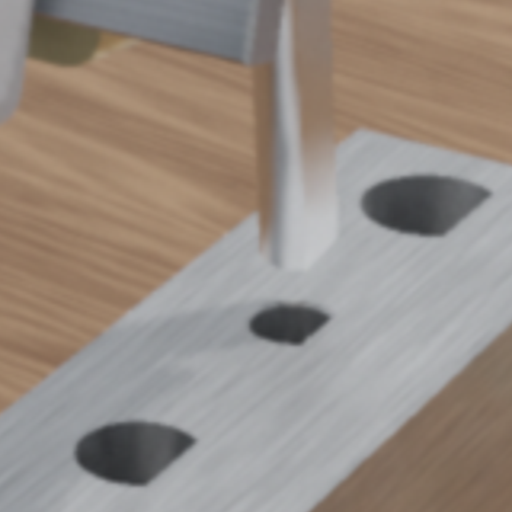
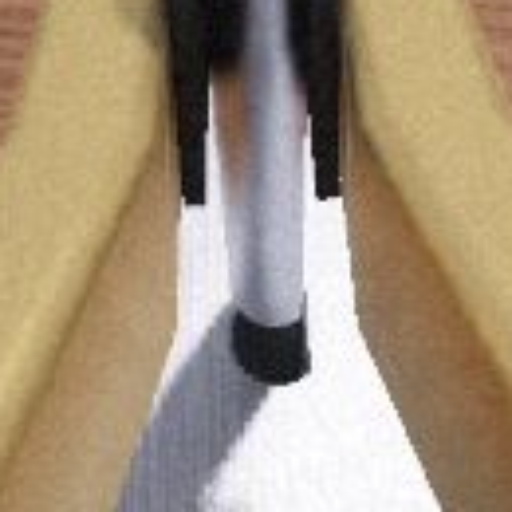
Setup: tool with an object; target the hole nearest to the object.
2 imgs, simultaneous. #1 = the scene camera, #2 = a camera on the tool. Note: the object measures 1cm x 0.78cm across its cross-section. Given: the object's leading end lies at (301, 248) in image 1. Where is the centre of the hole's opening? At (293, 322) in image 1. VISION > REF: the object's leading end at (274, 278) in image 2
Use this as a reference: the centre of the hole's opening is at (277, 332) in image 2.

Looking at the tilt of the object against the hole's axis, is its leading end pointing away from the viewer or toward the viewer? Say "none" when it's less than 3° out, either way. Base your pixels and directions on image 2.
Away
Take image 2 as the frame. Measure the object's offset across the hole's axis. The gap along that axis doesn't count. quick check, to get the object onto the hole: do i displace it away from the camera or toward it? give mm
toward the camera, 1.9 mm
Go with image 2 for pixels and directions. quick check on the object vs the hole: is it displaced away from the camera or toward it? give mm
away from the camera, 1.9 mm
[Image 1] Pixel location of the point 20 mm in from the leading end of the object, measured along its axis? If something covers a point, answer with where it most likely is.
(295, 106)
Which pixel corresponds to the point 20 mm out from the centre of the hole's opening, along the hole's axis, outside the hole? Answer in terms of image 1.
(296, 174)
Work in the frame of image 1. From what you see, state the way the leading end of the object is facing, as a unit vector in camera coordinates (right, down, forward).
[0.11, 0.86, 0.49]
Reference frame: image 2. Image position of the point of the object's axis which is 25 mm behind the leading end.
(271, 187)
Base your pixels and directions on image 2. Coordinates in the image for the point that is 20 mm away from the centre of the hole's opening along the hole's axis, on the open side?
(275, 248)
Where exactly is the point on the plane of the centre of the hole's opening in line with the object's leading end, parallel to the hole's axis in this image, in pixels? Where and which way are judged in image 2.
(275, 314)
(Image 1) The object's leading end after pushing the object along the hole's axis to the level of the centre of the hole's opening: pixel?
(299, 315)
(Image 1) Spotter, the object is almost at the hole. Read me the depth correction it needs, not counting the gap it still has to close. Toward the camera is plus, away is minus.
+1.8 mm
